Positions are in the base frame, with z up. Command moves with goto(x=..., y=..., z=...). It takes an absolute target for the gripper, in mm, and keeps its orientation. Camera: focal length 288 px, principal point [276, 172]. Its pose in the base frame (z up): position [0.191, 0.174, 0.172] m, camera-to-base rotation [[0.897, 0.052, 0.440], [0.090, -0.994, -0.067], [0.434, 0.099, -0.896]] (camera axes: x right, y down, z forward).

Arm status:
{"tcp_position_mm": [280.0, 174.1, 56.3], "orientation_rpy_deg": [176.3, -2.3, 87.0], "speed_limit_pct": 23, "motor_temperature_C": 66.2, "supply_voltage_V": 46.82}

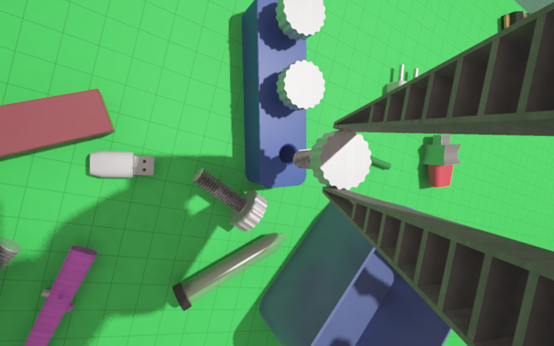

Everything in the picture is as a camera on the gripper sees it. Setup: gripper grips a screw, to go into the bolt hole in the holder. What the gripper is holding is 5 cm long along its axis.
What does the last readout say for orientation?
[176.3, -2.3, 87.0]
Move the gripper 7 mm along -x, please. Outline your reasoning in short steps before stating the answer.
Now at [280.0, 174.1, 56.3]
Move by [-7.0, 0.0, 0.0]
x: 280.0 - 7.0 = 273.0
y: 174.1 + 0.0 = 174.1
z: 56.3 + 0.0 = 56.3
Answer: goto(x=273.0, y=174.1, z=56.3)
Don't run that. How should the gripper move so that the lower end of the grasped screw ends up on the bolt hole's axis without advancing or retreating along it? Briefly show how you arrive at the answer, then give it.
Now at [280.0, 174.1, 56.3]
Move by [0.2, 2.2, 0.0]
x: 280.0 + 0.2 = 280.2
y: 174.1 + 2.2 = 176.3
z: 56.3 + 0.0 = 56.3
Answer: goto(x=280.2, y=176.3, z=56.3)
